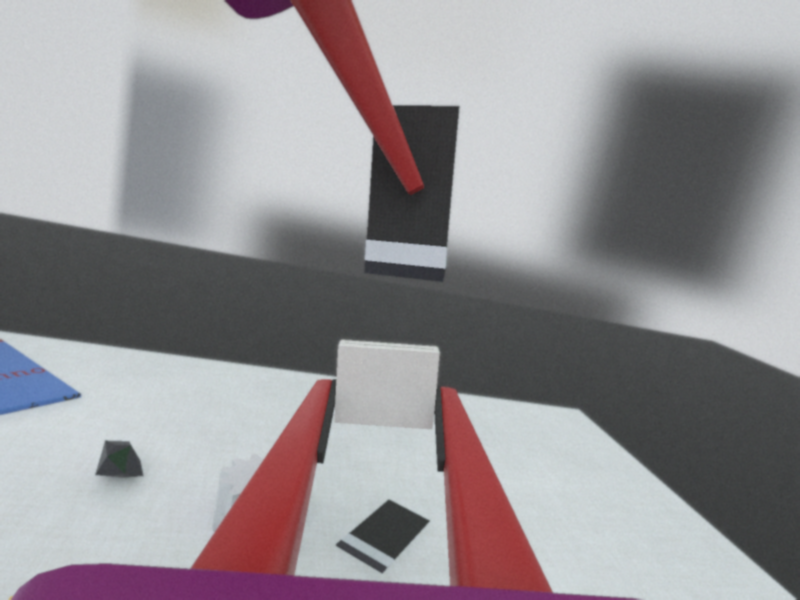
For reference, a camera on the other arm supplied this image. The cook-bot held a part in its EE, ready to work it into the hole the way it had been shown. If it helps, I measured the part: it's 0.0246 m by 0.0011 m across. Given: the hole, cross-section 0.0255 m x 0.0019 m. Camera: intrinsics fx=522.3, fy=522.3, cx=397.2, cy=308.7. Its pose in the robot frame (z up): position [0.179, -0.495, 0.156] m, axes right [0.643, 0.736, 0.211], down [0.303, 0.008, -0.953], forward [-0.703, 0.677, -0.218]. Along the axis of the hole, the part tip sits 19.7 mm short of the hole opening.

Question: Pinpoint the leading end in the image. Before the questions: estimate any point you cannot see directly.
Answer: (403, 277)
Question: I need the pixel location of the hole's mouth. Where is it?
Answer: (389, 345)
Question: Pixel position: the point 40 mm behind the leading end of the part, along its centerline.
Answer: (413, 136)
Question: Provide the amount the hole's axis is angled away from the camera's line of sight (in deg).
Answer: 76°
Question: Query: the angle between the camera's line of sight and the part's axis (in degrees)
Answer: 83°
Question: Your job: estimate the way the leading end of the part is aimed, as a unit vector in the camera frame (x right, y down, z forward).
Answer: [-0.07, 0.98, 0.18]
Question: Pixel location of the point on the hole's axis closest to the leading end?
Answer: (394, 278)
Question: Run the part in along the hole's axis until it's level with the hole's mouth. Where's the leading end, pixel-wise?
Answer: (398, 342)
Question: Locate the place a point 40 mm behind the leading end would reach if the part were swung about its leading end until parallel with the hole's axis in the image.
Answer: (413, 136)
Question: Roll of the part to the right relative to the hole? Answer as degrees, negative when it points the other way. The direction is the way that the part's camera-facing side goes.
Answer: -19
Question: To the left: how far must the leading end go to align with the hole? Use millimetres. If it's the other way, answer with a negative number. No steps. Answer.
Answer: 3
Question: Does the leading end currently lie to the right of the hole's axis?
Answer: Yes
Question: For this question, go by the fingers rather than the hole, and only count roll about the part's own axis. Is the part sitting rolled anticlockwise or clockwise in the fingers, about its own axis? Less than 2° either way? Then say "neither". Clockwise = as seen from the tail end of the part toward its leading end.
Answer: Clockwise
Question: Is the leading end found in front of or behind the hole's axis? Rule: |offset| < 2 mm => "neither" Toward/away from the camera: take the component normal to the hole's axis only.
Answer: Behind
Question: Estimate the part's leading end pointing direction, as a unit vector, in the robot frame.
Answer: [0.12, 0.08, -0.99]
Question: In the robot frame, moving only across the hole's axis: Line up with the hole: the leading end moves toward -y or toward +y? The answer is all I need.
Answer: -y
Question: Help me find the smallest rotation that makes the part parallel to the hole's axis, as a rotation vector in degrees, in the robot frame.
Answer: [0, 0, 0]
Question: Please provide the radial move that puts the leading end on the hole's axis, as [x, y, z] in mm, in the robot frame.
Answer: [1.8, -5.2, -0.2]
